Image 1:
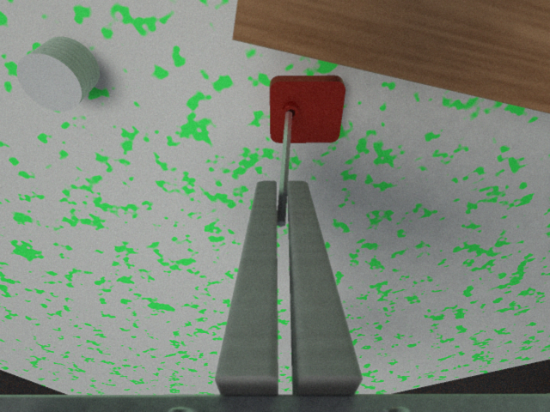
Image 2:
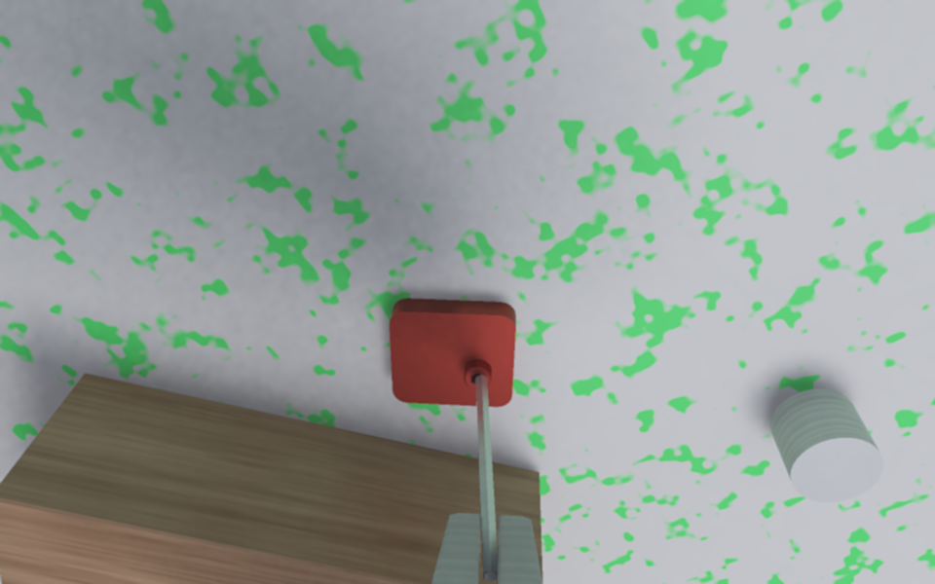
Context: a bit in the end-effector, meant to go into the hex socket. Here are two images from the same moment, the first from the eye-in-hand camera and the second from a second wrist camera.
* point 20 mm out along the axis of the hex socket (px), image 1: [293, 138]
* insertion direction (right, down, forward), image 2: [0.06, -0.53, 0.85]
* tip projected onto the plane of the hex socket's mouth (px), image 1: [288, 113]
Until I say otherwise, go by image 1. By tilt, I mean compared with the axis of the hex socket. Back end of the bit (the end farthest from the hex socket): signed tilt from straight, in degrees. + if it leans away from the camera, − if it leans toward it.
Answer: 3°
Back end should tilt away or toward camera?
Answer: toward
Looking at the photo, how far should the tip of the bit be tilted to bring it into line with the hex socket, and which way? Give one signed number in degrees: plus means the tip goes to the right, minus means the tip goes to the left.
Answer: -4°
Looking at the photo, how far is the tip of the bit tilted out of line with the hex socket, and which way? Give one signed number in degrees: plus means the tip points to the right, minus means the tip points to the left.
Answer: 4°
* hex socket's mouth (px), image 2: [477, 379]
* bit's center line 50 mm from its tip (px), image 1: [282, 197]
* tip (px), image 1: [288, 114]
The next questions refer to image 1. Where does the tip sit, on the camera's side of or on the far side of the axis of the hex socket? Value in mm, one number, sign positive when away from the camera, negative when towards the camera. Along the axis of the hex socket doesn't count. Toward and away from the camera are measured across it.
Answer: 0.2
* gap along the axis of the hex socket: 0.3 mm
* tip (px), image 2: [481, 379]
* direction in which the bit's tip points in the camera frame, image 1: [0.07, -0.71, 0.70]
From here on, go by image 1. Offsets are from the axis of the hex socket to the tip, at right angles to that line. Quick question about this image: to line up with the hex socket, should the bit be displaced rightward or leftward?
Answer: It should be displaced rightward.
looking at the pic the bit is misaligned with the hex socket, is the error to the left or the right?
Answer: to the left
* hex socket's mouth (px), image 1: [291, 113]
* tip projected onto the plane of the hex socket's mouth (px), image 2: [481, 378]
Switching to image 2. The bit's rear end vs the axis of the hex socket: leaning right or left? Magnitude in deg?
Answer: right, 4°
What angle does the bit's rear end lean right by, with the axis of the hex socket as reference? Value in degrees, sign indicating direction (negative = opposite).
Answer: 4
